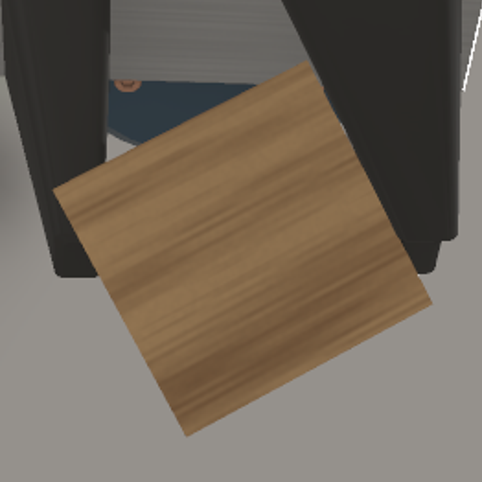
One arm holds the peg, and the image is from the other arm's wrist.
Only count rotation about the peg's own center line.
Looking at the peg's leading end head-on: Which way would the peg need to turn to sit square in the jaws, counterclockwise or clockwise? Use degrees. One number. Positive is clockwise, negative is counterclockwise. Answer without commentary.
29
